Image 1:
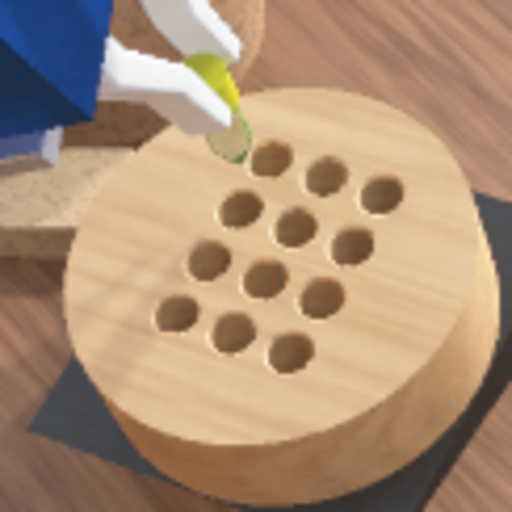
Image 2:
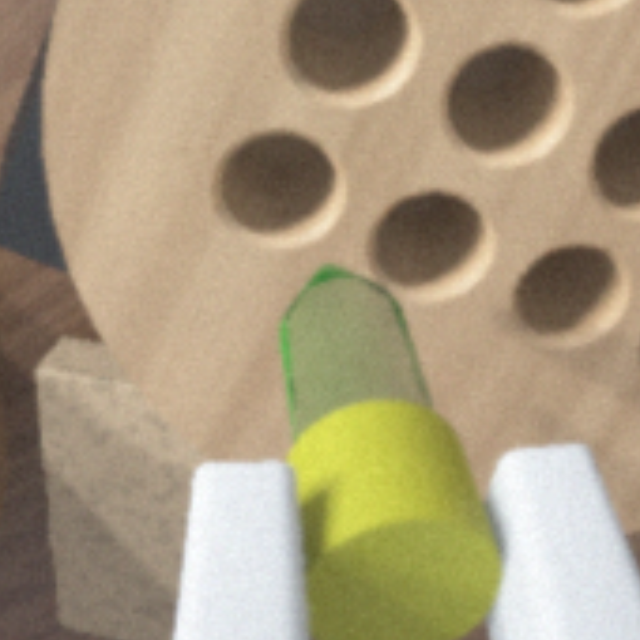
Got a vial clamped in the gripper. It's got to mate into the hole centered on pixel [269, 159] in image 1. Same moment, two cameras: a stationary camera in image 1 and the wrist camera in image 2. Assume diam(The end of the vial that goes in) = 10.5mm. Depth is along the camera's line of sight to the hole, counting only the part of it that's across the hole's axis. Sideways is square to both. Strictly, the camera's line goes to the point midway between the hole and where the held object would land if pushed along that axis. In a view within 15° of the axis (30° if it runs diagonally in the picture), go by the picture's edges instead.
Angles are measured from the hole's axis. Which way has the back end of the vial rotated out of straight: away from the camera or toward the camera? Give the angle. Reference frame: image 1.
Toward the camera, 5°
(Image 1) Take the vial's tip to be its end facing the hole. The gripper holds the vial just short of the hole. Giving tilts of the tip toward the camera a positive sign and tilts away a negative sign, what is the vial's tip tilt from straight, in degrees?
-5°
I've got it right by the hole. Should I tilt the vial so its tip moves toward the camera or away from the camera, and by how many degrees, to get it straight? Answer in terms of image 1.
Tip toward the camera, 5°
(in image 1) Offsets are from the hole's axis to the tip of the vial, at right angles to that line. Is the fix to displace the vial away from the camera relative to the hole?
Yes
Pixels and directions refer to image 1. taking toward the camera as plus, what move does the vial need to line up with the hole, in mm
-2 mm
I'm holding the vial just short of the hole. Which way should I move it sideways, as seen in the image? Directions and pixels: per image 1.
Right.
